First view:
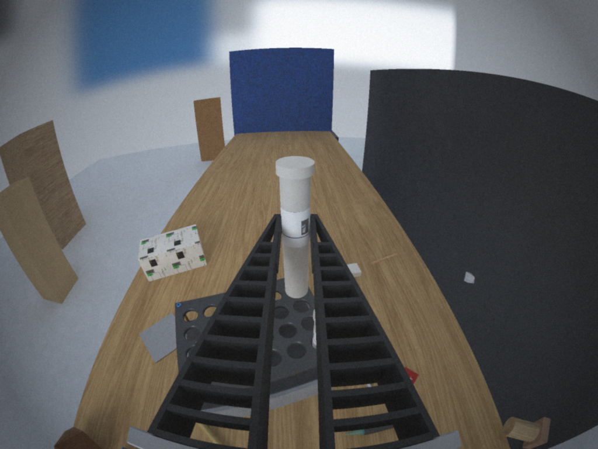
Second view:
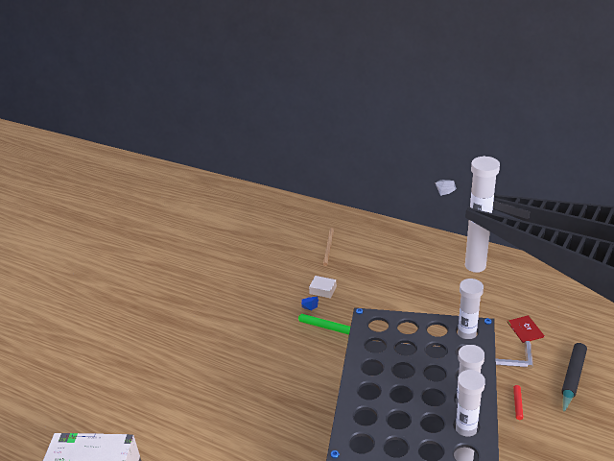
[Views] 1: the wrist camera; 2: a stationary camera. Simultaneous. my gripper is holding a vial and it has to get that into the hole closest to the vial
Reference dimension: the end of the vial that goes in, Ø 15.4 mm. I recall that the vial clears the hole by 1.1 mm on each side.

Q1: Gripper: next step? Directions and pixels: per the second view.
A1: It's lined up and straight, so push it straight in.
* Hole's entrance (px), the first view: (296,350)
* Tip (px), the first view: (296,290)
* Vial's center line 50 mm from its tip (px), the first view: (295,230)
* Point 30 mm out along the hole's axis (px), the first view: (296,334)
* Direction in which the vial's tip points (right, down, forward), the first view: [0.00, 0.83, 0.56]
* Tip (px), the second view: (475,266)
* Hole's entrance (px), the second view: (467,352)
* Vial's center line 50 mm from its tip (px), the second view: (480,211)
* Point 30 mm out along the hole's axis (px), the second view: (469,325)
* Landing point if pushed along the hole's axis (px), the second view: (466,351)
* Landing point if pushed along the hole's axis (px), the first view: (297,349)
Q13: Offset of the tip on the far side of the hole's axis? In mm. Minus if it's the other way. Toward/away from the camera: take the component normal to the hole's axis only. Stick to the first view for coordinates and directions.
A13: 0.5
